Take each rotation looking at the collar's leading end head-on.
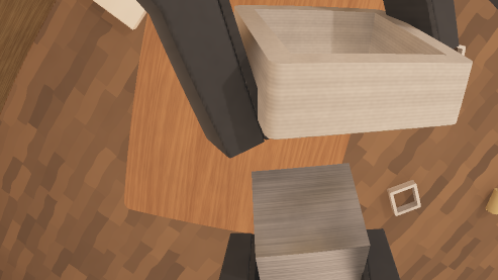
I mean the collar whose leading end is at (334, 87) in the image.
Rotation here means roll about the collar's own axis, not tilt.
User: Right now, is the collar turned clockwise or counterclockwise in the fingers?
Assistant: counterclockwise
